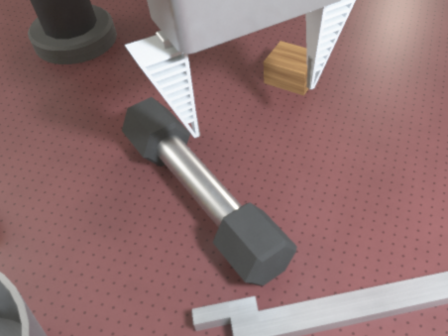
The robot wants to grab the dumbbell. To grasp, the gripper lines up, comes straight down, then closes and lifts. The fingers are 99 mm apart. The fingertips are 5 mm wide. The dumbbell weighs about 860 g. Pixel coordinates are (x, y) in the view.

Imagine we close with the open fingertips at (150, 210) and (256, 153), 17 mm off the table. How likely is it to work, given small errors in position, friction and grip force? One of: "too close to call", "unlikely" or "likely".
likely
